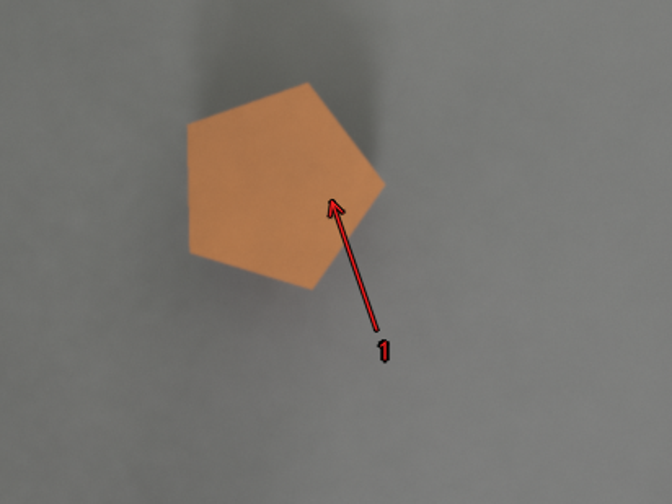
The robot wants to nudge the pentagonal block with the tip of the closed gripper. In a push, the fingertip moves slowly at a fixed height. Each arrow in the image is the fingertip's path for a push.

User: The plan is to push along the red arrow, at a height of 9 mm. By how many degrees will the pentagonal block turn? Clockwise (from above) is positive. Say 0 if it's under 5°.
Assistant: -13
